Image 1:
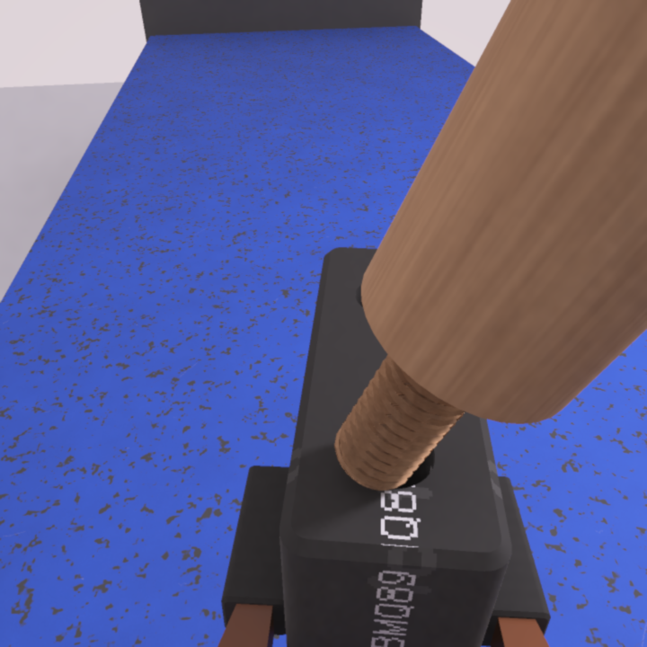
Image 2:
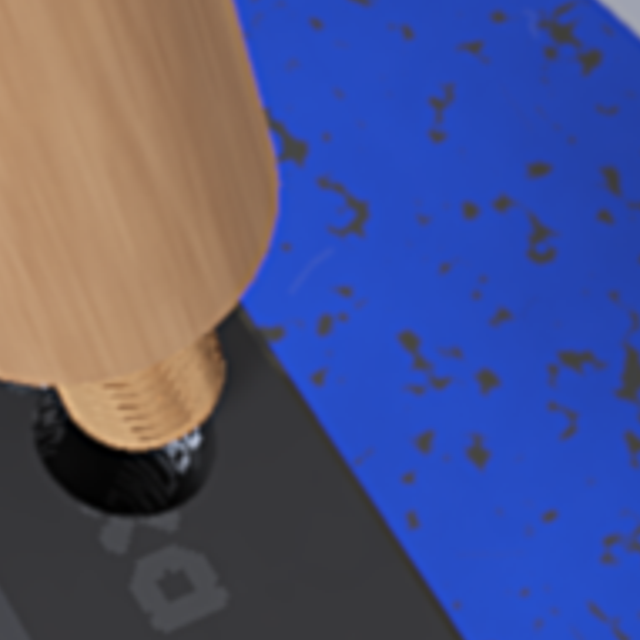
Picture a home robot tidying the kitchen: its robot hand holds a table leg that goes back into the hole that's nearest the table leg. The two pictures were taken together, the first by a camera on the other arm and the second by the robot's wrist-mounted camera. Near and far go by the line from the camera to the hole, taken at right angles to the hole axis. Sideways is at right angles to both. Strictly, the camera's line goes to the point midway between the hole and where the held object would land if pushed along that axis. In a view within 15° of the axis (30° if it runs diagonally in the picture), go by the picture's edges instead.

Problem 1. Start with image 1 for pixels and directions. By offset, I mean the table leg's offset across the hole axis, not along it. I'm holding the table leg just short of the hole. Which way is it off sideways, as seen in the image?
Left.

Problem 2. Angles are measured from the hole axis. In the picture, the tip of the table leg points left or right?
left

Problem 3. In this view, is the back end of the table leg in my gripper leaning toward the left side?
No

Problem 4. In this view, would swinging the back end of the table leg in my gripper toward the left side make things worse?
No

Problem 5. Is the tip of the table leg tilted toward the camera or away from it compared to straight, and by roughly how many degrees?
Away from the camera, 6°

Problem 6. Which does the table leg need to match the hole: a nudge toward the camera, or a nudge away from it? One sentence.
It needs a nudge away from the camera.
